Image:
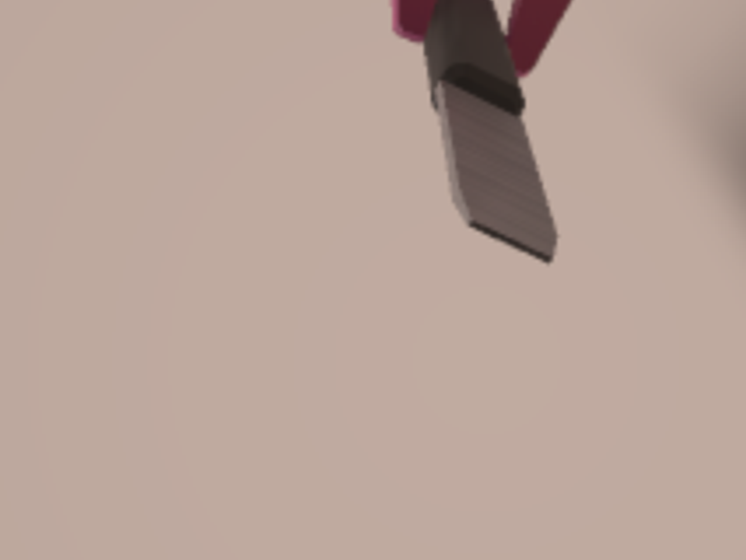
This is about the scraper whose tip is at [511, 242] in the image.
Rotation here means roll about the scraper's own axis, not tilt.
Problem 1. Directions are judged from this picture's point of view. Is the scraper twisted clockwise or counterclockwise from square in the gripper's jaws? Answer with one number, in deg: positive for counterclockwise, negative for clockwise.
-7.6
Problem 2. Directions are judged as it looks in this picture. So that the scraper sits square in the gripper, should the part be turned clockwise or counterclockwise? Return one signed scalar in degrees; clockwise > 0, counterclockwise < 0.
-7.6
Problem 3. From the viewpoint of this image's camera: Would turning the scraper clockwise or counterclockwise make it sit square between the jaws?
counterclockwise
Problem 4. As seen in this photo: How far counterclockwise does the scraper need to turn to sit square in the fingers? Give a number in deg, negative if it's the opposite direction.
7.6
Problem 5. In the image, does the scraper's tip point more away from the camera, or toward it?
toward
